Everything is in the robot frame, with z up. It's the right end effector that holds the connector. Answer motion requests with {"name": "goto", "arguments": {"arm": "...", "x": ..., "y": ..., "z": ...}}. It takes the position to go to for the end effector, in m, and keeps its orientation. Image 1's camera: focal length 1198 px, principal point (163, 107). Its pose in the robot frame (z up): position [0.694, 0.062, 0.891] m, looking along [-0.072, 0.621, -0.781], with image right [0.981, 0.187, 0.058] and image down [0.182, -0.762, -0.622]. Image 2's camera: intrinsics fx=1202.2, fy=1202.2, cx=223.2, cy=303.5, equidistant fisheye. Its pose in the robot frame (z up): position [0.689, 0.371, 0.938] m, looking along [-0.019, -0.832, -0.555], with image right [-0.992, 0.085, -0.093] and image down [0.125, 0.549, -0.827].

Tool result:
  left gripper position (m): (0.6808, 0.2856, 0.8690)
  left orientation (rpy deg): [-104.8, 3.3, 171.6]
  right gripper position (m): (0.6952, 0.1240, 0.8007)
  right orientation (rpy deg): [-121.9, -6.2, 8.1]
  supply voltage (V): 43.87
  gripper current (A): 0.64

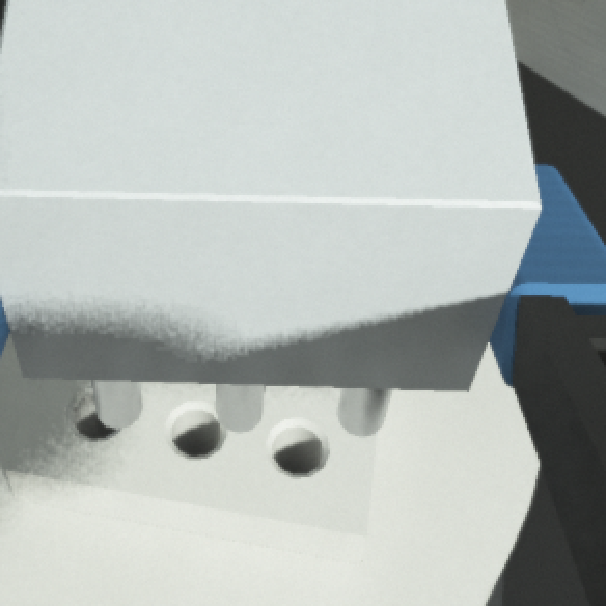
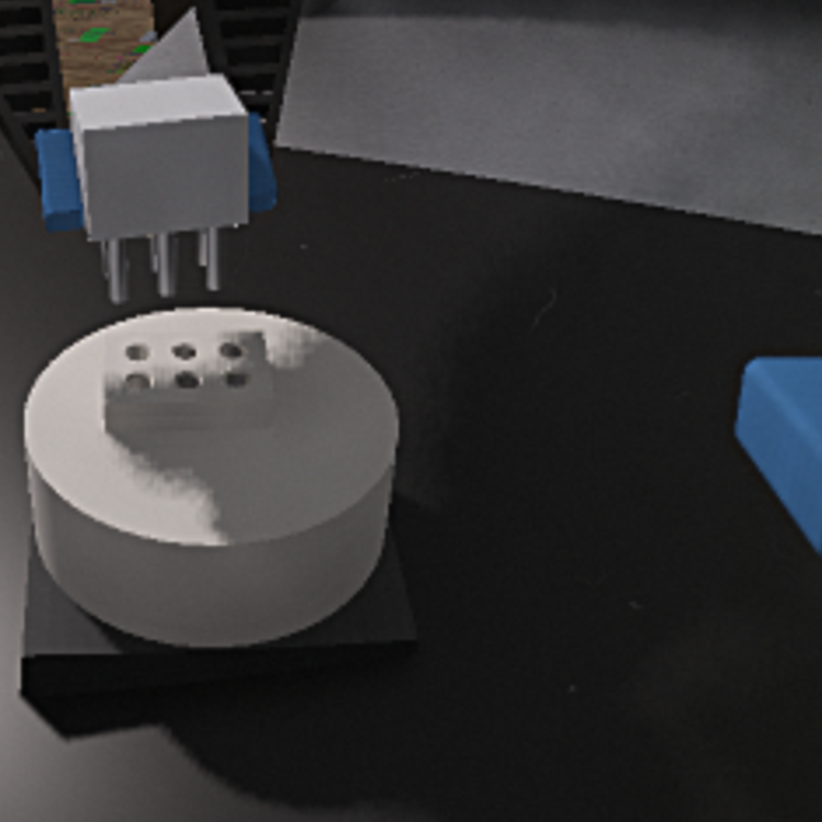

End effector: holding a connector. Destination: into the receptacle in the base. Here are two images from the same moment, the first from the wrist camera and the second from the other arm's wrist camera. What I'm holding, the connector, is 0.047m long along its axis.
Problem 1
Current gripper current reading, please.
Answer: 0.64 A
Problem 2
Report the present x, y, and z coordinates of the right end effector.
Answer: (0.6952, 0.1240, 0.8007)
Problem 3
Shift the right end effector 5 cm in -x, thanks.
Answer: {"name": "goto", "arguments": {"arm": "right", "x": 0.6452, "y": 0.1240, "z": 0.8007}}
